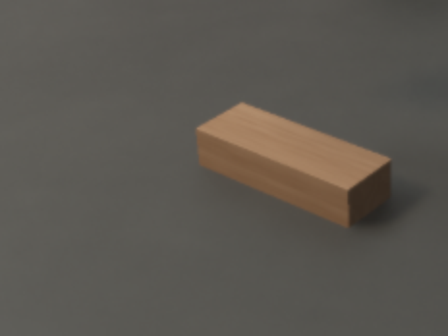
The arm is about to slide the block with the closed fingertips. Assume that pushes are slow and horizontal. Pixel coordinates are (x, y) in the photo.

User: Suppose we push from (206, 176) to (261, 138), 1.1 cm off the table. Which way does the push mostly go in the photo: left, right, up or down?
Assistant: right

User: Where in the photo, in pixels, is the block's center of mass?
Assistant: (292, 162)

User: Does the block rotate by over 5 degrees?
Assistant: Yes
